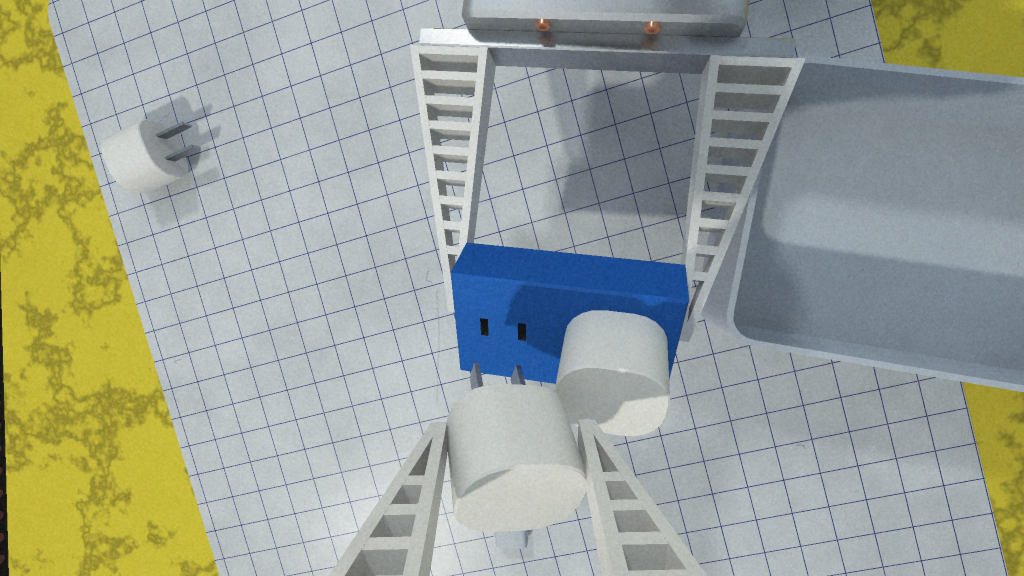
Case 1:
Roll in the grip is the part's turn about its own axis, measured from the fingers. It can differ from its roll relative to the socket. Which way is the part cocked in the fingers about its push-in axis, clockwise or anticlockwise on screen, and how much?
clockwise, 16°

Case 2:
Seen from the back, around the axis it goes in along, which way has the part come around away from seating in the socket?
Clockwise

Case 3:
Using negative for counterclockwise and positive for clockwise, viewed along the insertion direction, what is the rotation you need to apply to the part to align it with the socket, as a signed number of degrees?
-16°

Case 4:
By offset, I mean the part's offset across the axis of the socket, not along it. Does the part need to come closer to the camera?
No.

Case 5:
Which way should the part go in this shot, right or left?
It should go left.

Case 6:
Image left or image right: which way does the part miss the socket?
Image right

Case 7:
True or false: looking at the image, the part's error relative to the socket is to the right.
True

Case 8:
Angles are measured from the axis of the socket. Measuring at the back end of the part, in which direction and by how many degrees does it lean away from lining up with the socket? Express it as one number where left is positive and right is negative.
-22°
